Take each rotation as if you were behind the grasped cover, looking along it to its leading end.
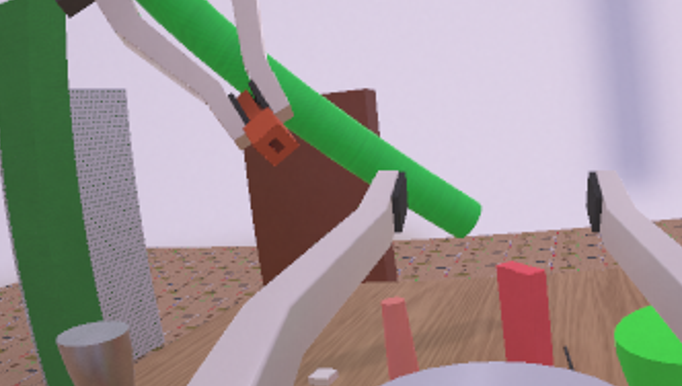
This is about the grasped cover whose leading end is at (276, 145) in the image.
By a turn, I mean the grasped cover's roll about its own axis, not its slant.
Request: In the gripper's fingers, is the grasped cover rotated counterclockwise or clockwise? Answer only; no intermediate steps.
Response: clockwise
